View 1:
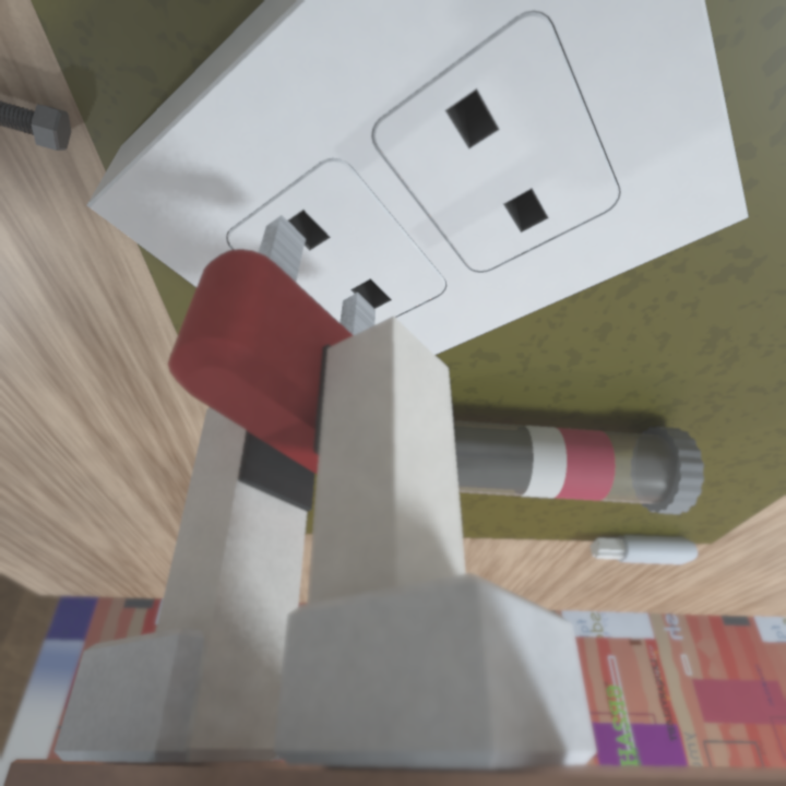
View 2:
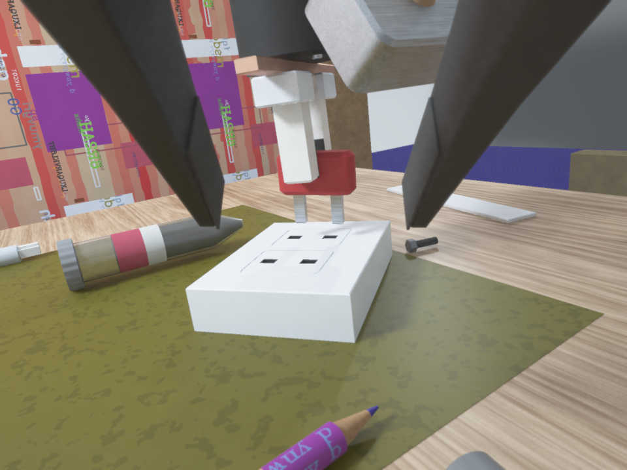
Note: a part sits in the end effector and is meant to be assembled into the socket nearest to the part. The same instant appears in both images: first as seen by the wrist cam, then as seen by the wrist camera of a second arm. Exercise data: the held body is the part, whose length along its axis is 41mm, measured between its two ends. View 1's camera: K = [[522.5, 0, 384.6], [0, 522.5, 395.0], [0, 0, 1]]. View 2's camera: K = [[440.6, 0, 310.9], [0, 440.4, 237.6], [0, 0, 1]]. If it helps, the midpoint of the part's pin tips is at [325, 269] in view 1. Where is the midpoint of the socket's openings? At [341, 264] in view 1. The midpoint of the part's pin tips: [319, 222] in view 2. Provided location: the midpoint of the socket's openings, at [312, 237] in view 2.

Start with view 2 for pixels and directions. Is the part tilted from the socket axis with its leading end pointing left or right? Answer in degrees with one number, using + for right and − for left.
-2.2
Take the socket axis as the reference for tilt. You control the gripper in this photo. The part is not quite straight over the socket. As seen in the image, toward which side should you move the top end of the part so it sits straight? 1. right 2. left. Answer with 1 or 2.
2
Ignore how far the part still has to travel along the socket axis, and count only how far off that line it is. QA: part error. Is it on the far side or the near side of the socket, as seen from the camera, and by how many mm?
Near side, 4 mm
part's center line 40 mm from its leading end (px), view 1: [297, 437]
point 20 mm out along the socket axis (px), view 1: [334, 332]
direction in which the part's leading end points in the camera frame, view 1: [0.04, -0.79, 0.61]
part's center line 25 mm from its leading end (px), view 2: [316, 179]
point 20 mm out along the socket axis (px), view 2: [308, 204]
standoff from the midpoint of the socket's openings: 9 mm
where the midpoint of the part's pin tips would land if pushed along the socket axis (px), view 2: [321, 238]
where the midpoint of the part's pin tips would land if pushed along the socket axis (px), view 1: [329, 240]
